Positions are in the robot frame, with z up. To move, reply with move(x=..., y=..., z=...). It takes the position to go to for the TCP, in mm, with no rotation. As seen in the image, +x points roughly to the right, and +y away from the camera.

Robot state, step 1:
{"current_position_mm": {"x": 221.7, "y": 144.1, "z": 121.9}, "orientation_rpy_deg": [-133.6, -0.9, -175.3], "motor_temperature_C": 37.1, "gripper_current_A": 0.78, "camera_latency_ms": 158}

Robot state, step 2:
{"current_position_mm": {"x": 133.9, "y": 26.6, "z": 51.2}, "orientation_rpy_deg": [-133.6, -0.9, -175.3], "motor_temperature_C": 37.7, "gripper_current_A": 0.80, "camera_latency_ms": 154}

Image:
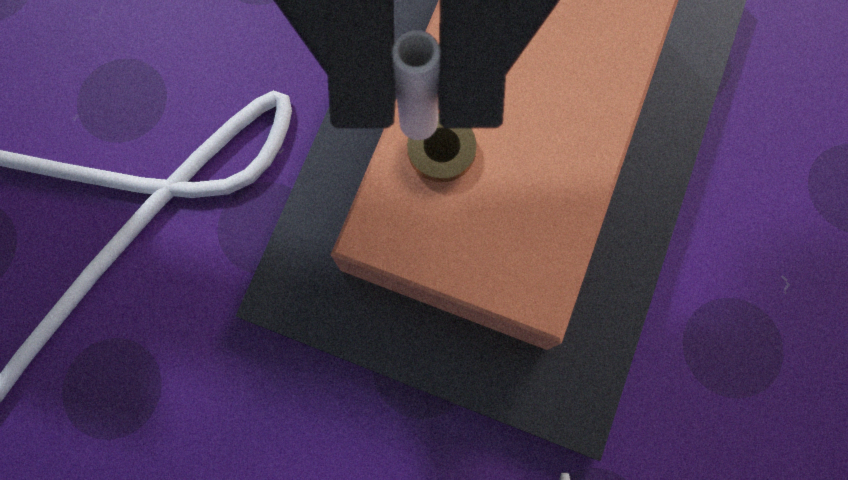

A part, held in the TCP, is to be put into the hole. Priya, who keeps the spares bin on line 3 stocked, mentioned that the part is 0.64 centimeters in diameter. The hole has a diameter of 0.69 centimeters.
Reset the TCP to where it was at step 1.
move(x=221.7, y=144.1, z=121.9)
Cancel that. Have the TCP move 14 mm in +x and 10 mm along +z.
move(x=147.9, y=26.6, z=61.2)
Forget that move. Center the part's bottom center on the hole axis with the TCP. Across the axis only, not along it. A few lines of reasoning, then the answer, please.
Now at {"x": 133.9, "y": 26.6, "z": 51.2}
Move by {"x": 4.0, "y": 1.6, "z": 0.0}
x: 133.9 + 4.0 = 137.9
y: 26.6 + 1.6 = 28.2
z: 51.2 + 0.0 = 51.2
Final answer: move(x=137.9, y=28.2, z=51.2)
